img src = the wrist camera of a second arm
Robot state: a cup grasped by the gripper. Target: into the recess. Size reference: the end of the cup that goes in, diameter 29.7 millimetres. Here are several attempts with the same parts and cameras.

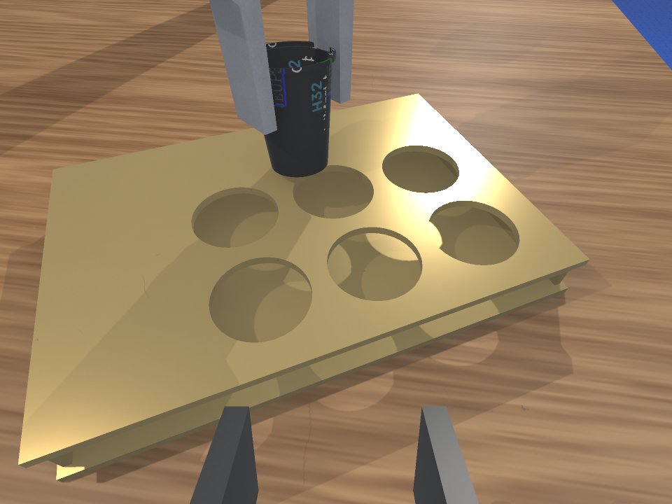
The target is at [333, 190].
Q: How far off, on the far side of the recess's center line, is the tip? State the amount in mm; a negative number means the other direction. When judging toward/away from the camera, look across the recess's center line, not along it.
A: 18.8
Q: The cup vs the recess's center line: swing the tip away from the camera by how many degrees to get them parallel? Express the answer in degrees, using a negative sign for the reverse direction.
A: 8
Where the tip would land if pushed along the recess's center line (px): [300, 168]

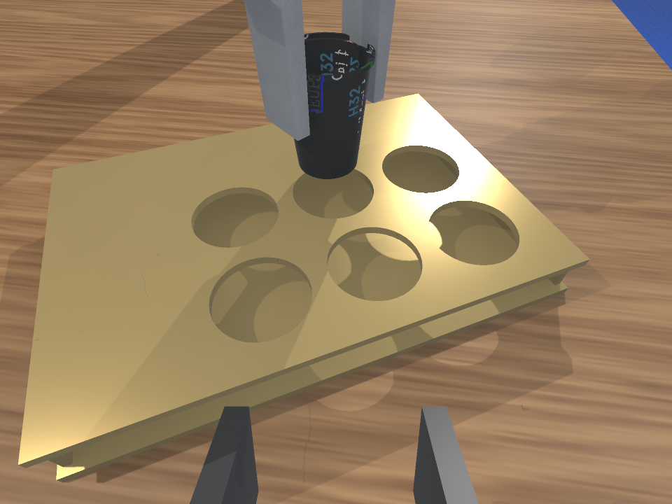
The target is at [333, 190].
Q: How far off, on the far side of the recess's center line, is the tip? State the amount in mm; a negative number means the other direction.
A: 12.1
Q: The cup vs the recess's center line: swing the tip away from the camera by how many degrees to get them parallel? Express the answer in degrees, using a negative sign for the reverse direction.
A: 0
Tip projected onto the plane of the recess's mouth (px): [328, 175]

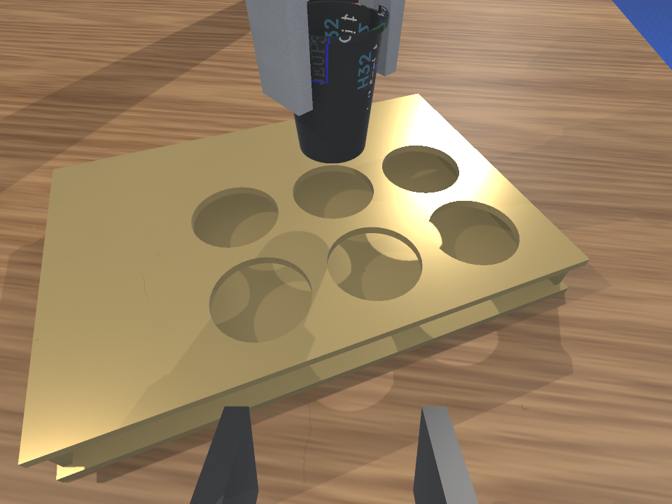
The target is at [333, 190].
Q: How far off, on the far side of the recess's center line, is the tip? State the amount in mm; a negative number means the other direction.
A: 0.0
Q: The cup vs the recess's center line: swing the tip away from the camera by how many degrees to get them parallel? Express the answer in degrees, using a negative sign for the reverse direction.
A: 0
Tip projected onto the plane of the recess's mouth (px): [333, 190]

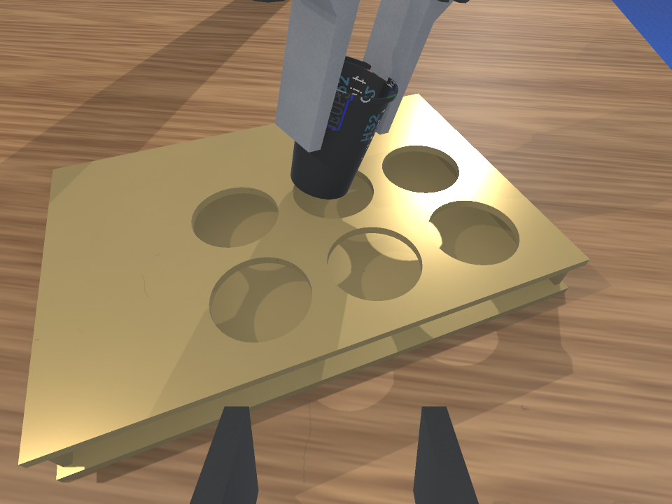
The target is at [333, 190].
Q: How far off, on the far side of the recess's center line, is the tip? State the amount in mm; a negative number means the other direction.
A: 1.1
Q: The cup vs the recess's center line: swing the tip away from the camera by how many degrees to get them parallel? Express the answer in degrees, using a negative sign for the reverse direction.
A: 5
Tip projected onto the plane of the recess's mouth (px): [320, 189]

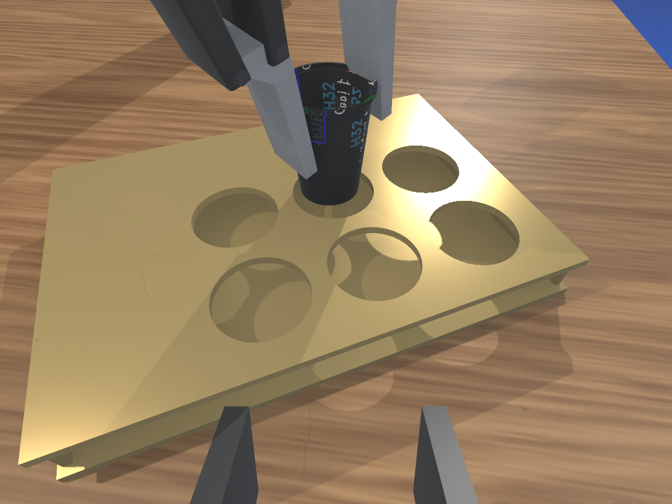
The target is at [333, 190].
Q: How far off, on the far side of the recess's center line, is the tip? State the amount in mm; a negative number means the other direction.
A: 3.2
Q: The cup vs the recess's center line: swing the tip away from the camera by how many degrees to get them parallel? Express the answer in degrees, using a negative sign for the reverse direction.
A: 0
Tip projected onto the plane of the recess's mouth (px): [329, 186]

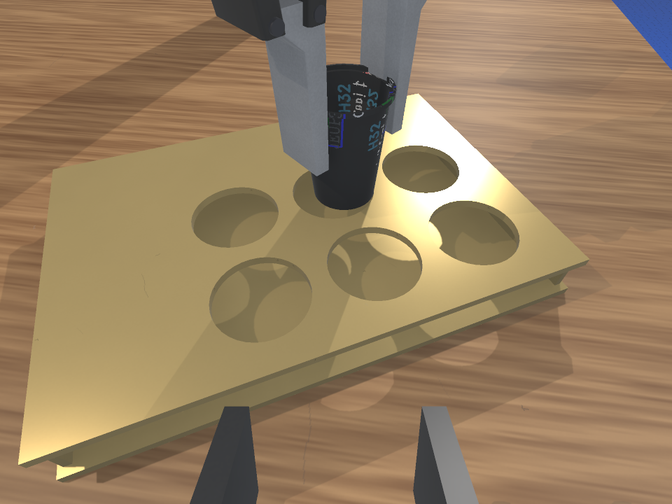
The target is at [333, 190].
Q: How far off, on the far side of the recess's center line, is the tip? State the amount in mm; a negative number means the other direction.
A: -1.6
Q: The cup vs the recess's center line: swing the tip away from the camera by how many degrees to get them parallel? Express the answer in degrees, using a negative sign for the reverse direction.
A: 0
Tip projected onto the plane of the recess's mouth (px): [343, 192]

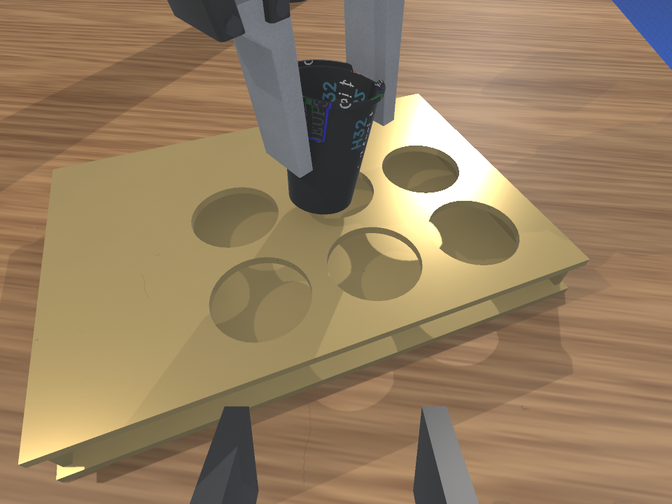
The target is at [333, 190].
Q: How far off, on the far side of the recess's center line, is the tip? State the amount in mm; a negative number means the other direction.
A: -12.5
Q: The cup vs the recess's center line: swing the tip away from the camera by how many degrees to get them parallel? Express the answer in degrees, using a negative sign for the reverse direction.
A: 5
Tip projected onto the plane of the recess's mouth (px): [321, 207]

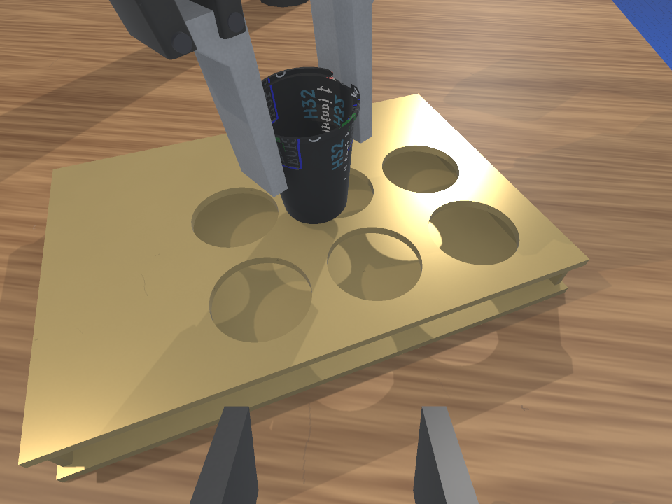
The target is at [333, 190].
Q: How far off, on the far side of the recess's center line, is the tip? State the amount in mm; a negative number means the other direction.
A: -14.1
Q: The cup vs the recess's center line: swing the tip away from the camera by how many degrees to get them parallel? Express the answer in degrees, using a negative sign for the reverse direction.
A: -7
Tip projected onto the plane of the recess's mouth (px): [316, 209]
